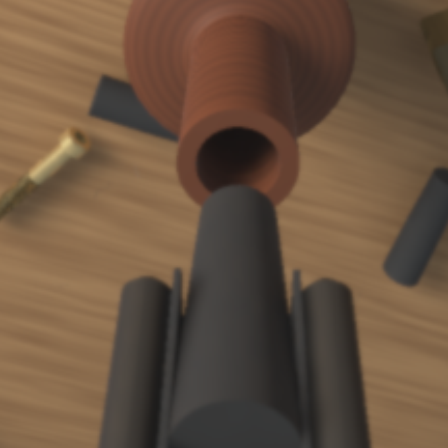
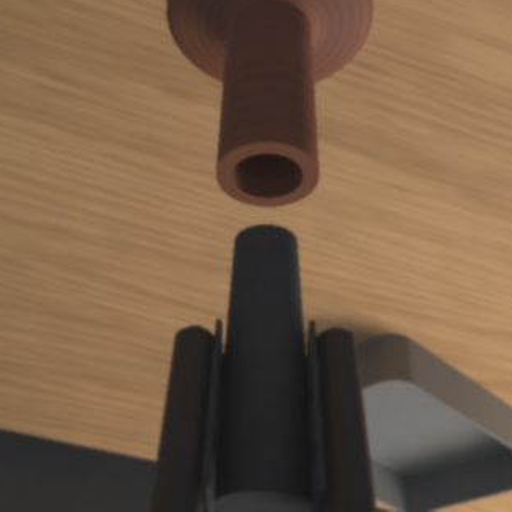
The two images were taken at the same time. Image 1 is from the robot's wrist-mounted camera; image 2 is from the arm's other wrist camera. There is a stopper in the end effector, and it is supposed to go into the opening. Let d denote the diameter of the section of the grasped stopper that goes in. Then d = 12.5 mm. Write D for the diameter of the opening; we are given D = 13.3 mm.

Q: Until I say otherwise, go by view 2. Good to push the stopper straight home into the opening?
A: Yes. It's lined up and straight, so guide it straight in.
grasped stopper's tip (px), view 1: (238, 219)
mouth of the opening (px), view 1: (238, 164)
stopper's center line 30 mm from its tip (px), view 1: (235, 374)
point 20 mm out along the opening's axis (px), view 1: (237, 239)
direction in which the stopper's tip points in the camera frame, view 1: [0.01, -0.34, 0.94]
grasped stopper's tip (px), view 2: (266, 242)
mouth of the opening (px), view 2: (267, 176)
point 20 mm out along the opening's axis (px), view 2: (266, 270)
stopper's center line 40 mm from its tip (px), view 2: (263, 500)
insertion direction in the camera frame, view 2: [0.01, -0.73, 0.68]
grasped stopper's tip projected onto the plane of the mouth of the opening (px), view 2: (266, 175)
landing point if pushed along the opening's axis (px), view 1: (238, 166)
